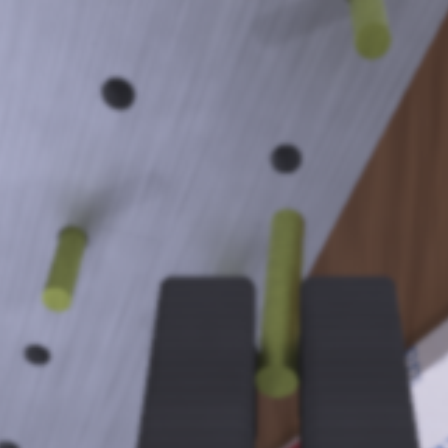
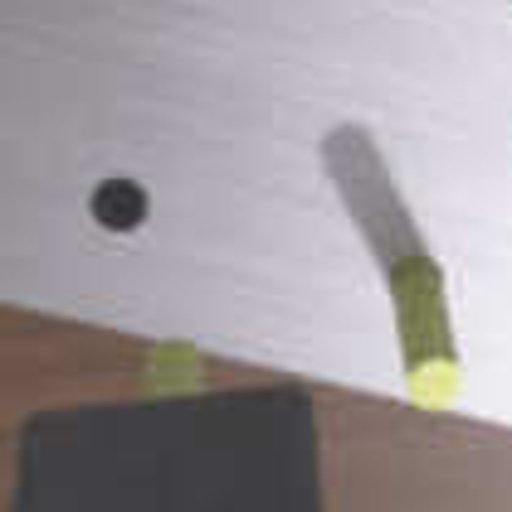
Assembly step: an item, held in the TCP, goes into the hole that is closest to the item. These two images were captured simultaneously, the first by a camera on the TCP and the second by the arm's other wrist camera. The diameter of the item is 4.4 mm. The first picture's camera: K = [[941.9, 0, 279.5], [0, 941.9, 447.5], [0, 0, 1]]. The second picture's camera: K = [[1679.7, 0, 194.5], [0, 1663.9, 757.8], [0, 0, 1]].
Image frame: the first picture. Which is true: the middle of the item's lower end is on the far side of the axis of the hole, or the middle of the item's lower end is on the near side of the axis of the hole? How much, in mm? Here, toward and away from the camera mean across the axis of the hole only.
Near side, 4.7 mm

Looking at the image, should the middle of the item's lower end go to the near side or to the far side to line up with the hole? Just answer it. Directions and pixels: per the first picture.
Far side

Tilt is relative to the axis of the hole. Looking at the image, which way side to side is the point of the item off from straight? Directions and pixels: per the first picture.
Right

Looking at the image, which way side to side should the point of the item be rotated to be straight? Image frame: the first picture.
Left

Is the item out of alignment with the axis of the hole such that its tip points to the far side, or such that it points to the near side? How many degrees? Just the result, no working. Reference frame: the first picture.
0°

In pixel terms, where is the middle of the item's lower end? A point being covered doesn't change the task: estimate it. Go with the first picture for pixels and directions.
(287,223)

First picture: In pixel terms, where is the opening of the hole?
(286,159)

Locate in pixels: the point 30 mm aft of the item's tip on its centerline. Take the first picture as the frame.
(276,380)

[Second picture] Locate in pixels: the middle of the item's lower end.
(175,364)

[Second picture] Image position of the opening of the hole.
(119,205)

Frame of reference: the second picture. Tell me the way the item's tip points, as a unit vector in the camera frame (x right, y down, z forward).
[0.01, -0.67, 0.74]

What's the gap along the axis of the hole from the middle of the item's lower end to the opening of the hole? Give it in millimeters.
25.4 mm

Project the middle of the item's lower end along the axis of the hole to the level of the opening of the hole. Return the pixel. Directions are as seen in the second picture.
(176,197)

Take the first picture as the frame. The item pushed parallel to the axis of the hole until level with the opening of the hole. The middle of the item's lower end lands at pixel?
(286,129)

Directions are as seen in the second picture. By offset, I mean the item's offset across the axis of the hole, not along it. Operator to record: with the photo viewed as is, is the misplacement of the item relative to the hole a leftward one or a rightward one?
Rightward
